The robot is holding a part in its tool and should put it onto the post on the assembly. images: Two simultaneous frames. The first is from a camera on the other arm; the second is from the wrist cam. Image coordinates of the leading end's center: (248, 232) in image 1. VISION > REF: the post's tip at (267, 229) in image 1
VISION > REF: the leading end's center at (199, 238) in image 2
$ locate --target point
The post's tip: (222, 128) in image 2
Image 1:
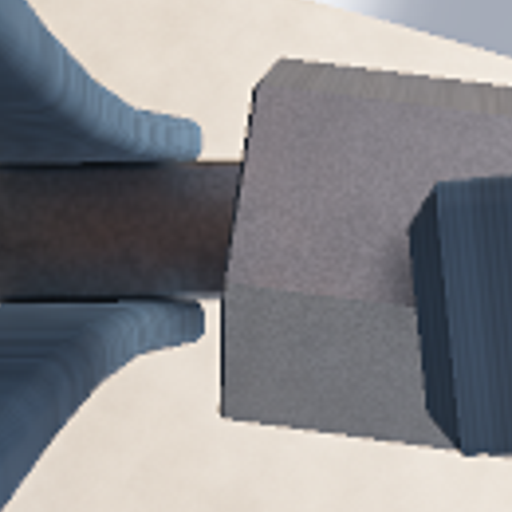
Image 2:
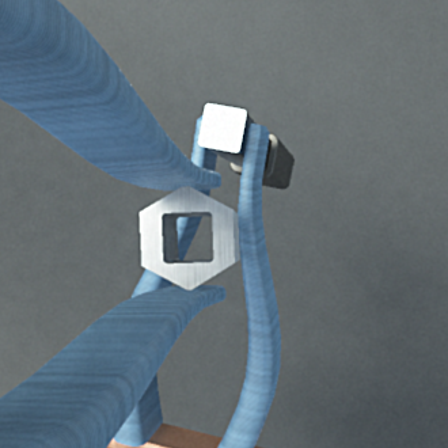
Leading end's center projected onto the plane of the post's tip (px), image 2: (202, 238)
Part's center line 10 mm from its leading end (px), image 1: (385, 250)
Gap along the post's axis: 0.003 m
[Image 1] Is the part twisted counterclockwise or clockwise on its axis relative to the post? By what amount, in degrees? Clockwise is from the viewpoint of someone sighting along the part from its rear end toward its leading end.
13° counterclockwise
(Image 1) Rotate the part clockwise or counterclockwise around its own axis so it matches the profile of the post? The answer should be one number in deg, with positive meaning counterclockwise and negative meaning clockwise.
-13
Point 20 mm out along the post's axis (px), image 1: (484, 226)
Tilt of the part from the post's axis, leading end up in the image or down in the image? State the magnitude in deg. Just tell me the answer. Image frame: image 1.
8° up
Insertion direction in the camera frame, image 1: [-0.99, 0.02, 0.10]
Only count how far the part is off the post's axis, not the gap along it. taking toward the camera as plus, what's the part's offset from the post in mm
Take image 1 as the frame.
+34 mm
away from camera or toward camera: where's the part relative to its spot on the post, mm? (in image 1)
toward camera, 34 mm
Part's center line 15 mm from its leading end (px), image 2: (193, 238)
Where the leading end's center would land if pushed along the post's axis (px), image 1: (205, 232)
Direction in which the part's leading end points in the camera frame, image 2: [-0.02, -0.03, 1.00]
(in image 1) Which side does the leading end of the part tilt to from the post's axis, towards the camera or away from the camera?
Towards
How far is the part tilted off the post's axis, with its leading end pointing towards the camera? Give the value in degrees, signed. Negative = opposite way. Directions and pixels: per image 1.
2
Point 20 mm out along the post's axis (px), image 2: (205, 114)
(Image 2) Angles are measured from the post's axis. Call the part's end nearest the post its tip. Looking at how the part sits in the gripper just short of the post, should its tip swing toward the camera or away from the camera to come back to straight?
Its tip should swing 8° toward the camera.
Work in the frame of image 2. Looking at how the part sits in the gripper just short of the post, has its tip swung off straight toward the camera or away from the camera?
Its tip has swung 8° away from the camera.
